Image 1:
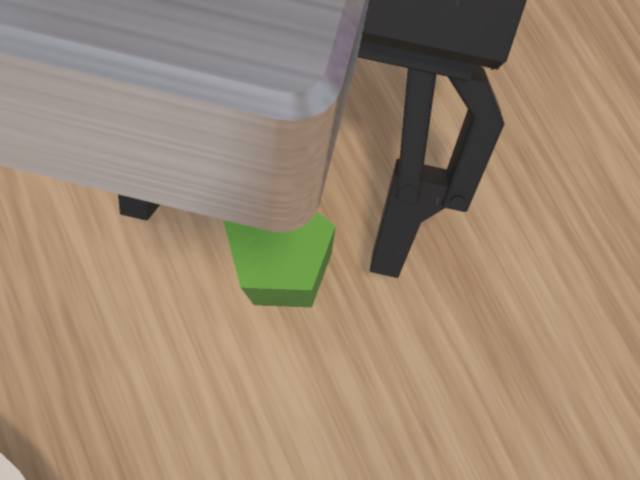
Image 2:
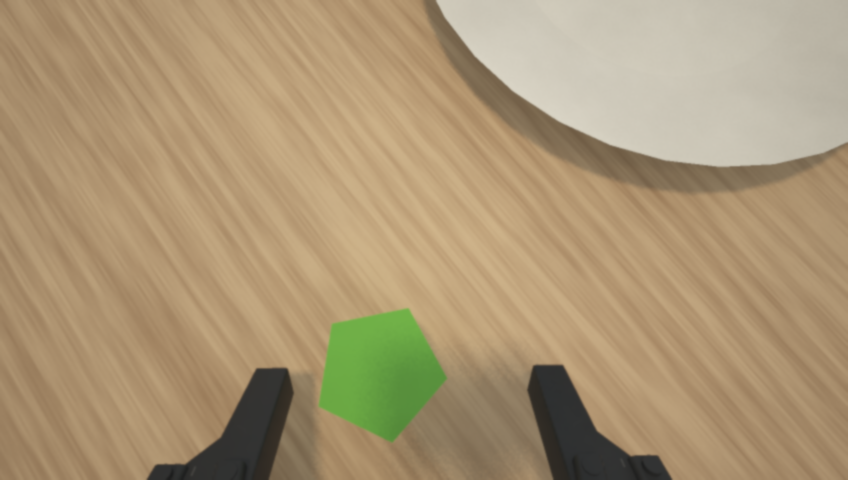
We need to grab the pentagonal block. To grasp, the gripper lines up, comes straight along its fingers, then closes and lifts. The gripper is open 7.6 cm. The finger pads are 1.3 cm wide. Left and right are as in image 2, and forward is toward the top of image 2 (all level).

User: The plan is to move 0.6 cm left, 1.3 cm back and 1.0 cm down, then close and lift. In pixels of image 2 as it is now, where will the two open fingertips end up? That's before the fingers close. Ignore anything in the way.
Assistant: [279, 418] and [506, 414]

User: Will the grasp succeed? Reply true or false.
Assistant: false

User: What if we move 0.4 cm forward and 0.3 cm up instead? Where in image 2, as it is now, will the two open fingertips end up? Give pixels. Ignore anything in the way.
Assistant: [289, 369] and [531, 366]
